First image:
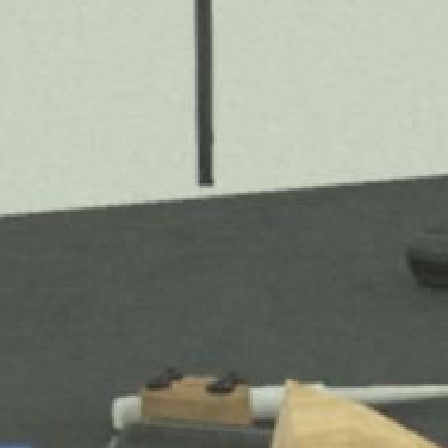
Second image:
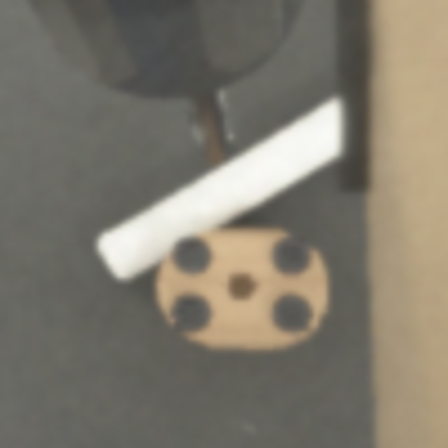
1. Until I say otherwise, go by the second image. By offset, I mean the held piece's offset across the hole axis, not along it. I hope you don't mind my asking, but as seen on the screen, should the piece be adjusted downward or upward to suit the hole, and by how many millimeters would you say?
Downward, 12.3 mm
